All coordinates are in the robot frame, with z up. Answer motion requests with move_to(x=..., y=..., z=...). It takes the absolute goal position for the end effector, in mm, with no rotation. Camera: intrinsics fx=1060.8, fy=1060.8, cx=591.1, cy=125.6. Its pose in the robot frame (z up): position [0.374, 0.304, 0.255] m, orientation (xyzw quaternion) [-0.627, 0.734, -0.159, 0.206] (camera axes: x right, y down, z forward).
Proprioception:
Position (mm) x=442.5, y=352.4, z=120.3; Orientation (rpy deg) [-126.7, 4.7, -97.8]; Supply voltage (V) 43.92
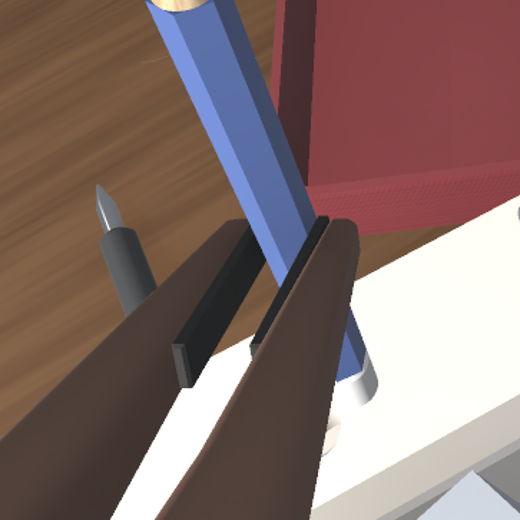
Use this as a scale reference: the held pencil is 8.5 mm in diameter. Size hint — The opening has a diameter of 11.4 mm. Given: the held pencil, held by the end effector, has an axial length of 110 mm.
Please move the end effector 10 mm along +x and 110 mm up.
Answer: move_to(x=452.5, y=352.4, z=230.3)
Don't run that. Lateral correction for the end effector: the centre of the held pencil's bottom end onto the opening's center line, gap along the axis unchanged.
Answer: move_to(x=439.6, y=363.3, z=120.3)
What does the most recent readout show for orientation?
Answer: [-126.7, 4.7, -97.8]
